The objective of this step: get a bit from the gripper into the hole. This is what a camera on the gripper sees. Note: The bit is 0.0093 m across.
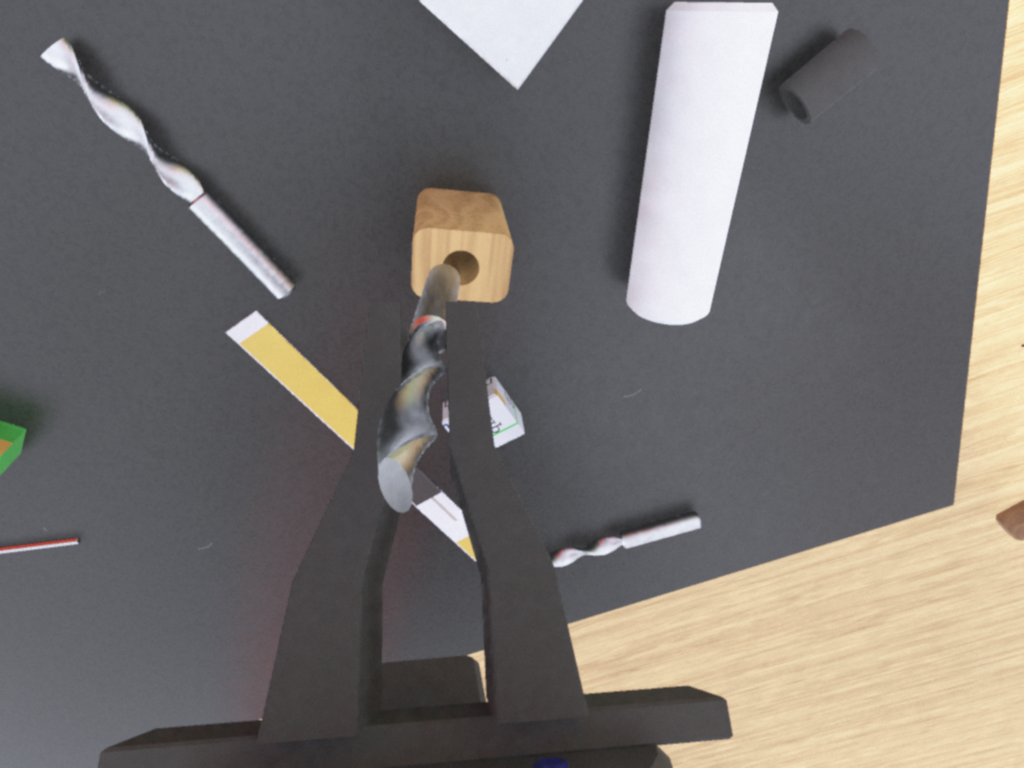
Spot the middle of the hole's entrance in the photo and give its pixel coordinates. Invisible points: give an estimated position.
[460, 268]
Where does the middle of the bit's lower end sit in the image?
[443, 279]
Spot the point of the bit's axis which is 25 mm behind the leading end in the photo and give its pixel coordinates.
[436, 309]
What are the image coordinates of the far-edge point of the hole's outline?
[461, 285]
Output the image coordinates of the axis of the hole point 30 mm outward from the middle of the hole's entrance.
[464, 312]
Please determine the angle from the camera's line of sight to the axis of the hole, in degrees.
22.4
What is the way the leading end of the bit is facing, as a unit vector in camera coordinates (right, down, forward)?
[-0.02, -0.45, 0.89]
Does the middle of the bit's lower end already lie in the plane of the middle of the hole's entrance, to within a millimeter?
No
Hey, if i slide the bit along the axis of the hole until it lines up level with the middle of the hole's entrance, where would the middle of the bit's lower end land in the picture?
[443, 258]
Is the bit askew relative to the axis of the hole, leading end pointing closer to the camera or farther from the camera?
Farther
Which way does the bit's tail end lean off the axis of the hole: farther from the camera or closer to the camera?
Closer
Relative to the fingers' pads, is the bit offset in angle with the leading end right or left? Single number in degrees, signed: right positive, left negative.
4.1
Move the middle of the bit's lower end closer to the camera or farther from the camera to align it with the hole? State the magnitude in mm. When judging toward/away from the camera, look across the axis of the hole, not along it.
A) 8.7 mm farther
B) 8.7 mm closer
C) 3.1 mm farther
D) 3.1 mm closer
C
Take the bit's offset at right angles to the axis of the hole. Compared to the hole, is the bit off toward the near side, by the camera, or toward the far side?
Toward the near side, 3.1 mm.
